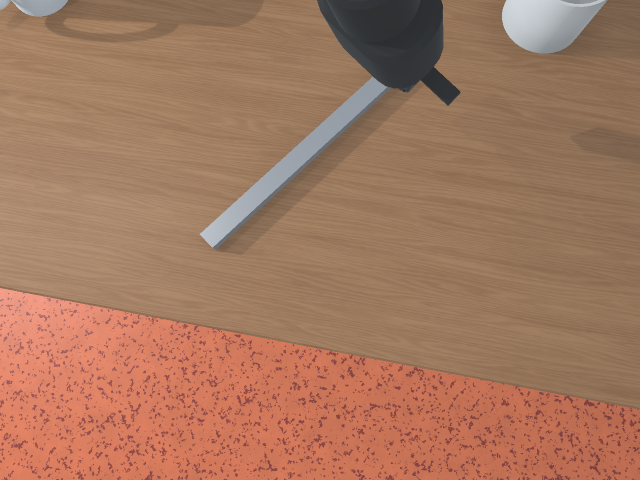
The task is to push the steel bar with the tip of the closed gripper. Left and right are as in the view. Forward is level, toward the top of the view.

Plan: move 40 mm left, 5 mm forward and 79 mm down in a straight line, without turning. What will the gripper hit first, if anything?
The steel bar
